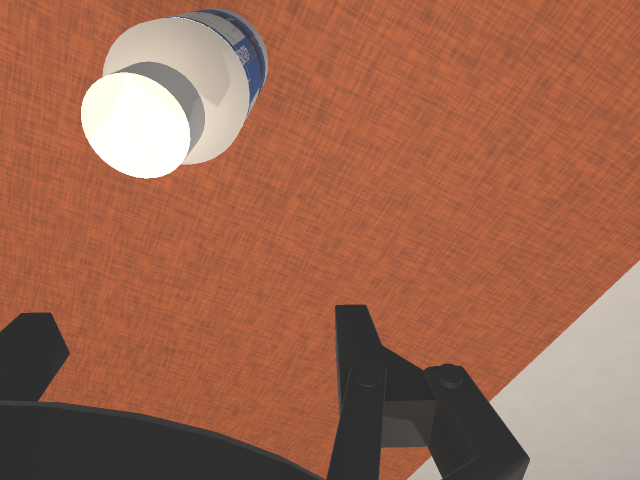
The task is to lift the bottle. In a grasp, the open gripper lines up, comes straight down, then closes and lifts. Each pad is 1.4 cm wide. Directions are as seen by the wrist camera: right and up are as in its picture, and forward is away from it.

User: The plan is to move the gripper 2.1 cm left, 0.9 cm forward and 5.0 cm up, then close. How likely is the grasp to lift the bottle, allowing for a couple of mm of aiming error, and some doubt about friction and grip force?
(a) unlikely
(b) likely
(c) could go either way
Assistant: c

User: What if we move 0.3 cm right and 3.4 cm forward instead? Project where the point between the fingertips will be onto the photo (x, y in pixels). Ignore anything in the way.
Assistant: (236, 308)

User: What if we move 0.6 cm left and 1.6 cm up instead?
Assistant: (172, 267)

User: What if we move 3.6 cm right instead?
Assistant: (344, 330)

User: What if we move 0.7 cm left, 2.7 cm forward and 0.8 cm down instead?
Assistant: (199, 338)
